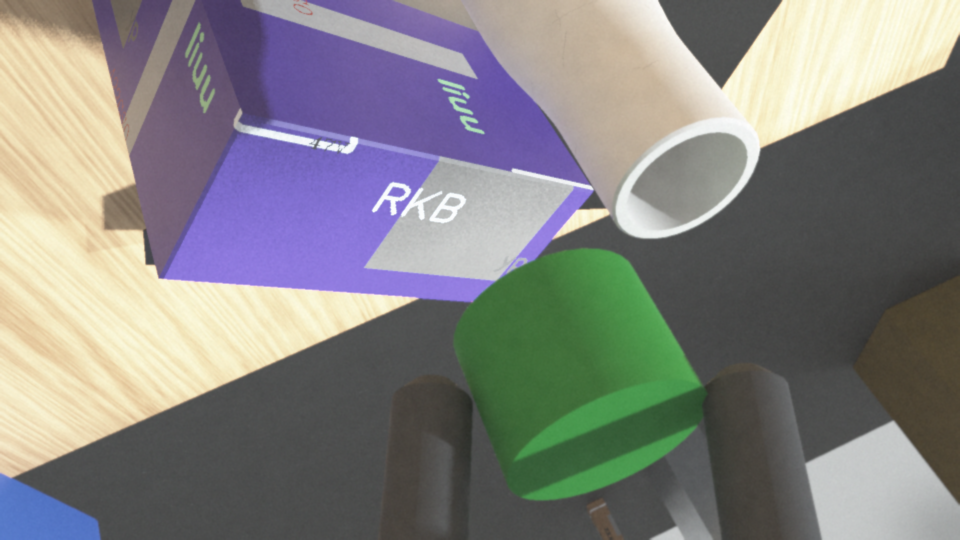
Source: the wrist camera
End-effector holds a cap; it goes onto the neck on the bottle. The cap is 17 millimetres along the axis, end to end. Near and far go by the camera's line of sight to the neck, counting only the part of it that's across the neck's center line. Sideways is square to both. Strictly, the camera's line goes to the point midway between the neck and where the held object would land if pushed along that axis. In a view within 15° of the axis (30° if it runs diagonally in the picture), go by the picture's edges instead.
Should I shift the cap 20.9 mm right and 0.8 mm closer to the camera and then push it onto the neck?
Yes. It's already straight, so go ahead.
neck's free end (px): (687, 184)
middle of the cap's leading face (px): (545, 314)
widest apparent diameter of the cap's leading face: 196 px
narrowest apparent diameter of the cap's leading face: 101 px
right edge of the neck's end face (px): (760, 141)
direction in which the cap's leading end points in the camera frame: [-0.33, -0.74, 0.58]
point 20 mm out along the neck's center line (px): (785, 323)
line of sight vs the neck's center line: 56°
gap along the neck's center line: 5.0 mm
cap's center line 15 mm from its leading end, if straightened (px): (600, 427)
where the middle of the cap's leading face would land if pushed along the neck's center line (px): (529, 280)
